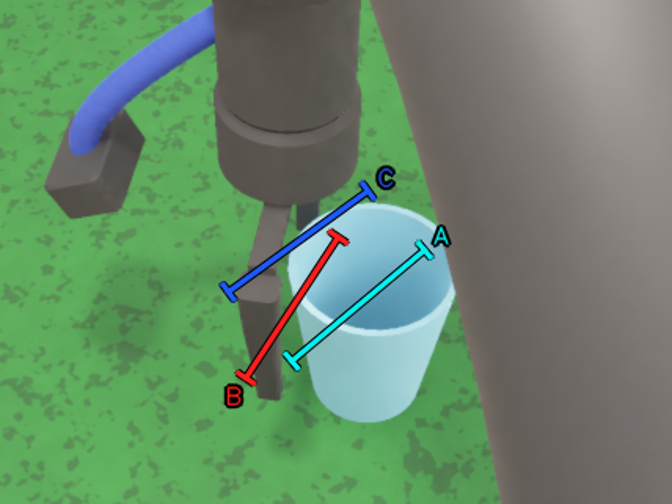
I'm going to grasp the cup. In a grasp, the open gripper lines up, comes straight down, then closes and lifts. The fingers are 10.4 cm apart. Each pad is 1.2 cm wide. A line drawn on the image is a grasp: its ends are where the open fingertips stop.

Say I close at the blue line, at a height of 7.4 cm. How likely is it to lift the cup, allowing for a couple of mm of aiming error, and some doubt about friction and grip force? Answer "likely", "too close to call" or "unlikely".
unlikely
